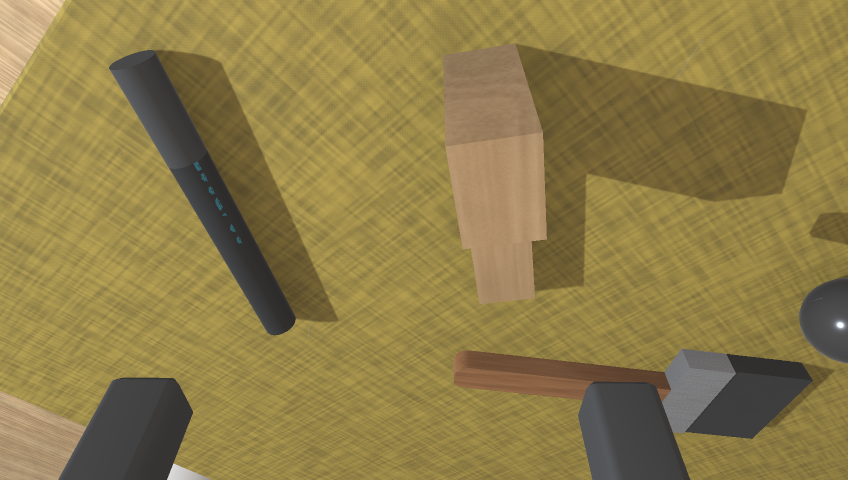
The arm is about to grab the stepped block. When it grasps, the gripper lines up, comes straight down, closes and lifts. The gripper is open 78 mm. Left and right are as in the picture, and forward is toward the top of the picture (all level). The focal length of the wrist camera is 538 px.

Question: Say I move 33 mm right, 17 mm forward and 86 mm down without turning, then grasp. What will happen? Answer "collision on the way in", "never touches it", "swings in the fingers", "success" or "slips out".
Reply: success
